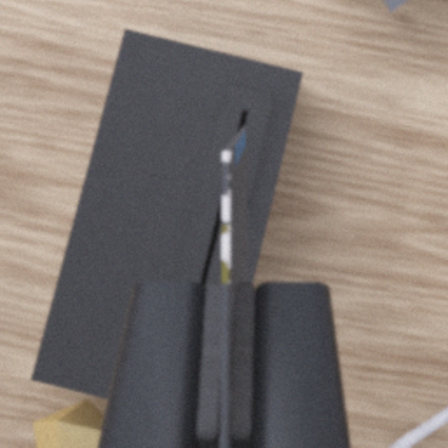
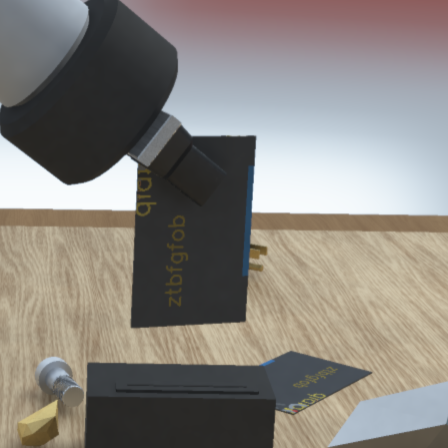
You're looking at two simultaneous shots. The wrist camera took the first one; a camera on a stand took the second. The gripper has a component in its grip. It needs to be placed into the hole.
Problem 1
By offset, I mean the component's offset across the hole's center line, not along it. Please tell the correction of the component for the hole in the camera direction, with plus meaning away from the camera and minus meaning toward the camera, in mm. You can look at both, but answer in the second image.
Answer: +7.9 mm

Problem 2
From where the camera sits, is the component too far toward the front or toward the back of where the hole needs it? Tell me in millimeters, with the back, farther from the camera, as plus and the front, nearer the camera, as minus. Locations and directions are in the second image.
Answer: -7.9 mm

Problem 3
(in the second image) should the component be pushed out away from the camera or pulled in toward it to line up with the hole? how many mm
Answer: pushed out away from the camera, 7.9 mm

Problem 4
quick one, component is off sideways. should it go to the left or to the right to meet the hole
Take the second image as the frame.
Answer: to the right

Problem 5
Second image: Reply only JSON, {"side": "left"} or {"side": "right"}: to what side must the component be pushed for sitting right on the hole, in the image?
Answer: {"side": "right"}

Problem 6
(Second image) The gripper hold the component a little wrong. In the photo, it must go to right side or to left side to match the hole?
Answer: Right side
